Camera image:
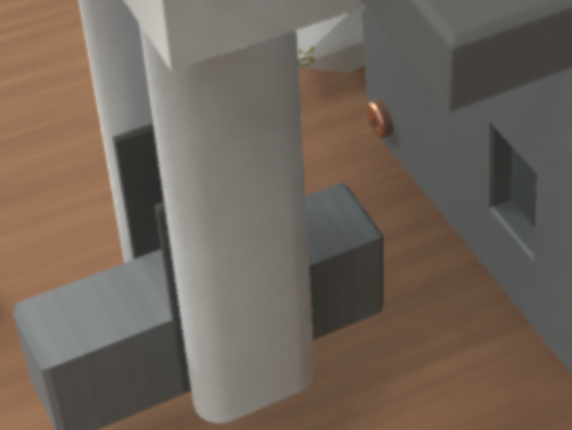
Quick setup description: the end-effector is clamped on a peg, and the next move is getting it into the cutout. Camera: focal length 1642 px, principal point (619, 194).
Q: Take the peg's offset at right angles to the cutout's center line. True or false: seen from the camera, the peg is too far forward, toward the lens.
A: False
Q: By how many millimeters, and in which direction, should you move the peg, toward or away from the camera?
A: 1.3 mm toward the camera
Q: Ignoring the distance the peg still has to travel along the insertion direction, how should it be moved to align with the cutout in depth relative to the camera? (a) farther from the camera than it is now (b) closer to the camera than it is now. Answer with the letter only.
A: b
